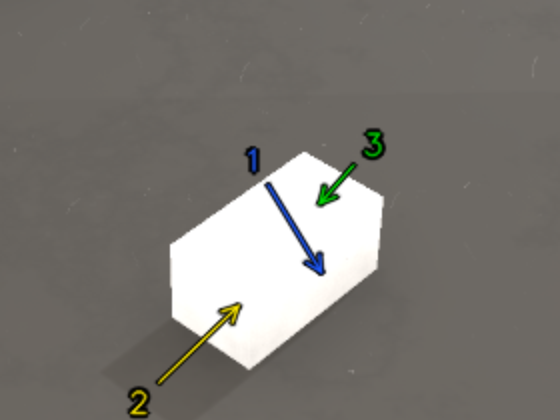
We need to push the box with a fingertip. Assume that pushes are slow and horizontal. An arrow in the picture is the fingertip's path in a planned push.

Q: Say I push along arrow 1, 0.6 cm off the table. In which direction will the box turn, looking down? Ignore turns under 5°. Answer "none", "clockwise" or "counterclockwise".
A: clockwise
